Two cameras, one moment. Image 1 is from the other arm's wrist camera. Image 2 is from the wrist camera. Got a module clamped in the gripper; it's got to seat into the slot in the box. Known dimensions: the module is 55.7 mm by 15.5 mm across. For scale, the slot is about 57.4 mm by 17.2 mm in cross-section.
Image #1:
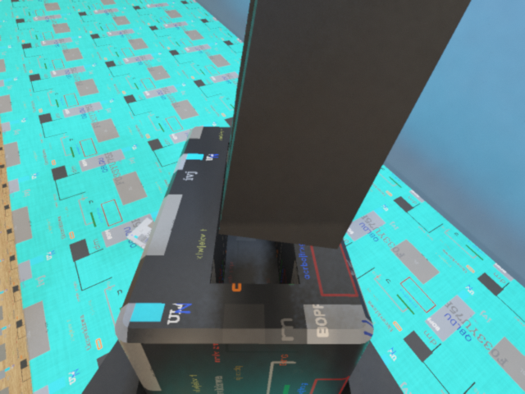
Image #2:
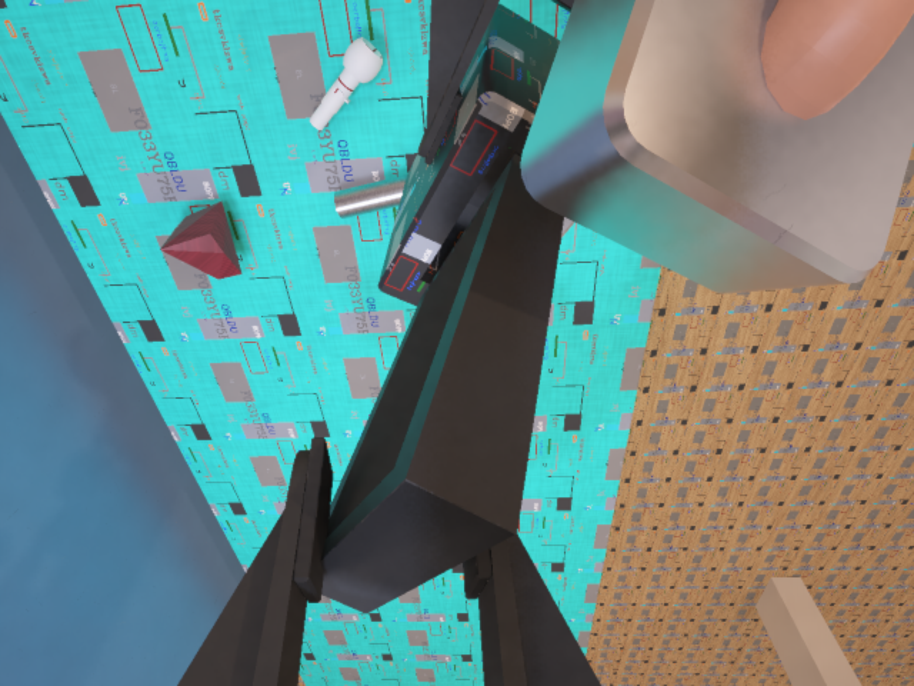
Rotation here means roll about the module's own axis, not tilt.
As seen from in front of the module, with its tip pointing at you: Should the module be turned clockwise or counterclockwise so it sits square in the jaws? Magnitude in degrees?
22° clockwise

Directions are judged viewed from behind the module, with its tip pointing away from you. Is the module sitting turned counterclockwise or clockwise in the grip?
Clockwise

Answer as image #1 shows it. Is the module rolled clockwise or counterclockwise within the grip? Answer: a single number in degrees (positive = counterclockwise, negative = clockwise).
-22

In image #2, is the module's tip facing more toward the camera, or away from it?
Away
